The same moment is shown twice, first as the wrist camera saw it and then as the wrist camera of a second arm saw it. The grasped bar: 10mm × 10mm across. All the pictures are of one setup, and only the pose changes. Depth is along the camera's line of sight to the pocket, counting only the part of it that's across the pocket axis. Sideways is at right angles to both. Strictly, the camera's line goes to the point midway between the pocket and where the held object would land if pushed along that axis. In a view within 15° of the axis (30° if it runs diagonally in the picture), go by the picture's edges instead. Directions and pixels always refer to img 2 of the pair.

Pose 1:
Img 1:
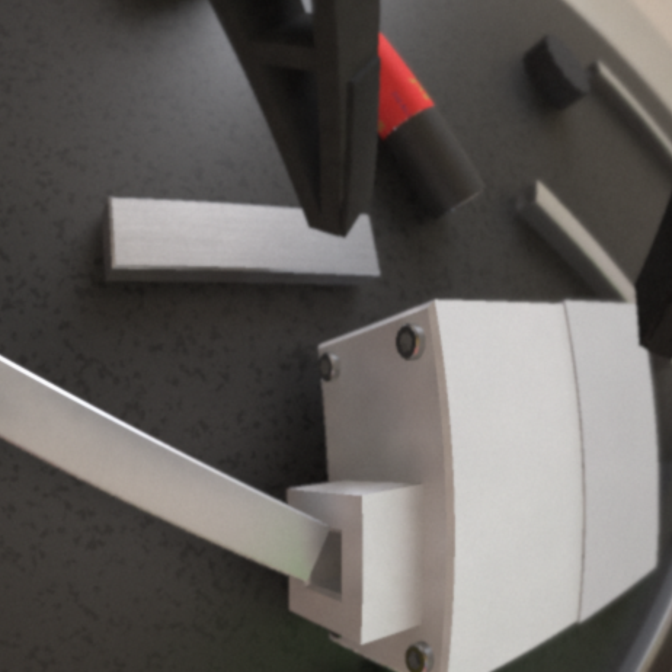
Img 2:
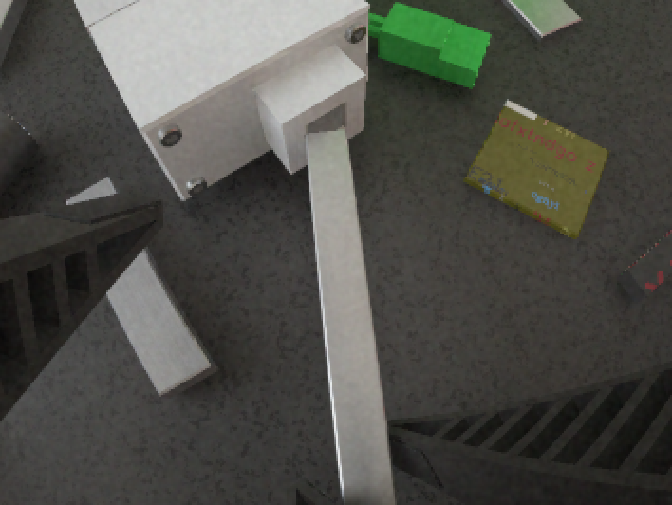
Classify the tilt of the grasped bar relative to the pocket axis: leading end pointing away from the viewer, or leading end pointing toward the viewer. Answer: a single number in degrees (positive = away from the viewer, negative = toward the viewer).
11
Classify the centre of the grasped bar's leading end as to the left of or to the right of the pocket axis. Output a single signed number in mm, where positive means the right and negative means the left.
-2.6
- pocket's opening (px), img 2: x=326, y=127
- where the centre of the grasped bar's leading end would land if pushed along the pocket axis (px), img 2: x=318, y=133
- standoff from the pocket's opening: 3.4 mm

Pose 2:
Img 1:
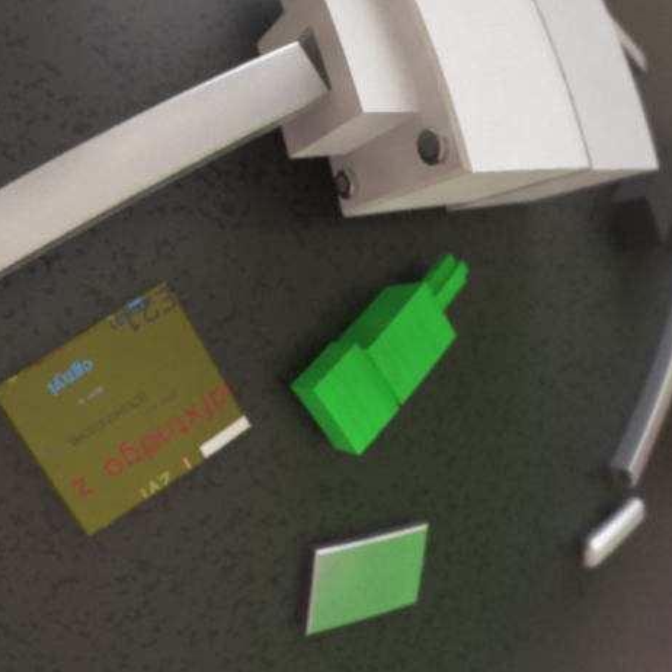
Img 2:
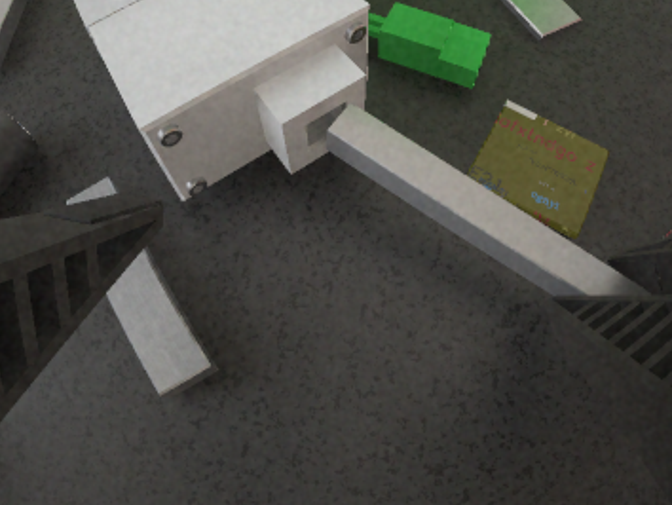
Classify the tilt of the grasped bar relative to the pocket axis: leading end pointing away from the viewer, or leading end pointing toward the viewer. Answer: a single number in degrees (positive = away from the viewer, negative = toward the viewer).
-13
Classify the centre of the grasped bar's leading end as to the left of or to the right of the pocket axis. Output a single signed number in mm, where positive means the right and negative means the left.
2.4
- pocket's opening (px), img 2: x=326, y=127
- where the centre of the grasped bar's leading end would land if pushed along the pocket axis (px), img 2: x=332, y=119
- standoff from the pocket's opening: 2.3 mm

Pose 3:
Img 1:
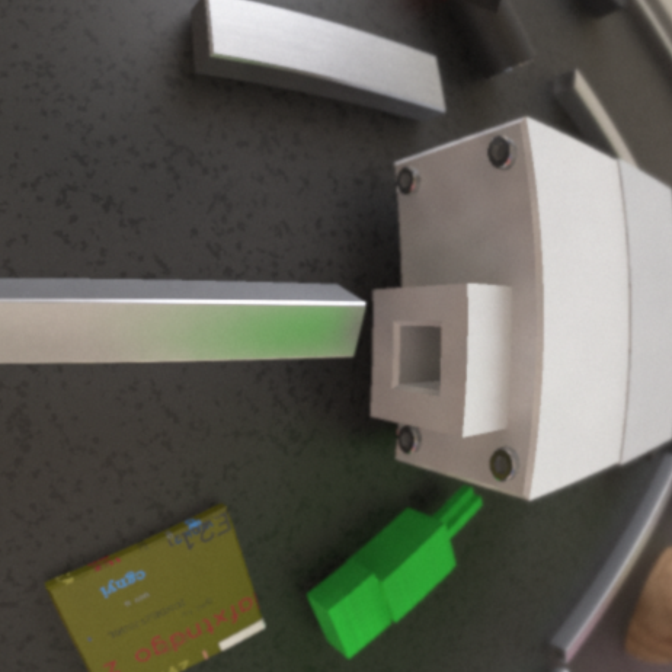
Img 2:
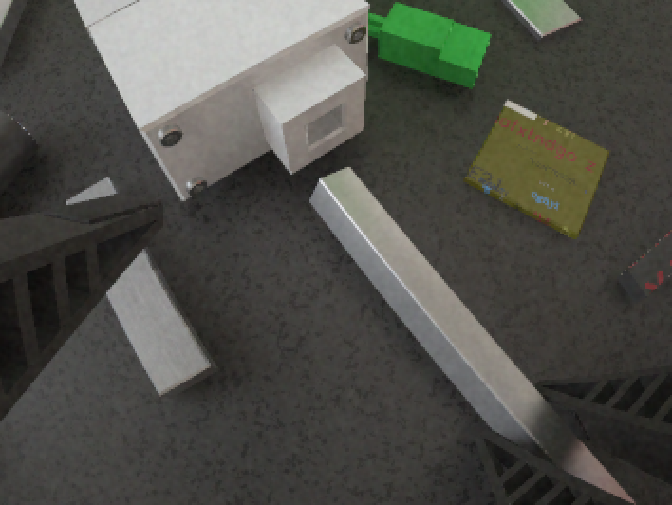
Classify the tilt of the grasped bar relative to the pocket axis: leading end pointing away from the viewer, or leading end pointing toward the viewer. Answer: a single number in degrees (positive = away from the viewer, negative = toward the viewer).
-3
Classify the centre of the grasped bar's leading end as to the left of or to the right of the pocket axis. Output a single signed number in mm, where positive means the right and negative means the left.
-8.6
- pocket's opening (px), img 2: x=326, y=127
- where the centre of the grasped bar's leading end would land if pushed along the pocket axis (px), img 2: x=308, y=158
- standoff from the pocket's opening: 9.5 mm
